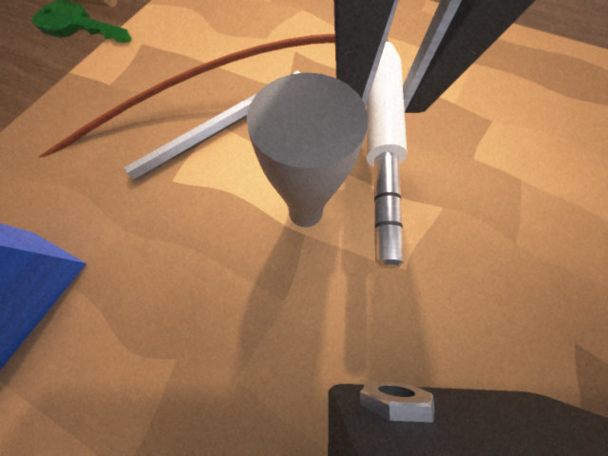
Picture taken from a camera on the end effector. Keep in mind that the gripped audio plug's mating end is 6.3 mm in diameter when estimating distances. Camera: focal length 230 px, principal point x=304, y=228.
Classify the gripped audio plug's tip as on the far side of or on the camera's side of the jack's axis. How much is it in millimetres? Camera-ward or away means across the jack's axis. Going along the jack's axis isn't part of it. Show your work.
Tip at x=389, y=266, jack at x=396, y=391
Gap along the axis ≈ 24.7 mm
Pushed straight in, it lands at x=400, y=392
Its miss has a component of 1.1 px towards the camera
Scale that way ≈ 1.56 px/mm
Offset = 1.1 / 1.56 = 0.7 mm
Answer: camera's side, 0.7 mm

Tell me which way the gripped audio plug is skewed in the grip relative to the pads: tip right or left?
left

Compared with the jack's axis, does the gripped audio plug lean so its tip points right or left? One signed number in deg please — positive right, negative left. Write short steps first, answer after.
Tip at x=389, y=266
50 mm back along its center line: x=384, y=101
If it were straight, that would be at x=375, y=100
The difference has a component of 9.3 px right
At about 3.58 px/mm, that's 9.3 / 3.58 = 2.6 mm
Its tail end leans asin(2.6 / 50) = 3° that way, so its tip points left
Answer: -3
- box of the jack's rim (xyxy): [378, 385, 415, 397]
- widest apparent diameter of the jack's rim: 38 px
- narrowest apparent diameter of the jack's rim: 10 px
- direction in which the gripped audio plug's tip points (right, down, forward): [-0.09, 0.94, -0.33]
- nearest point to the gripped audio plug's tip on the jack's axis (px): x=386, y=266
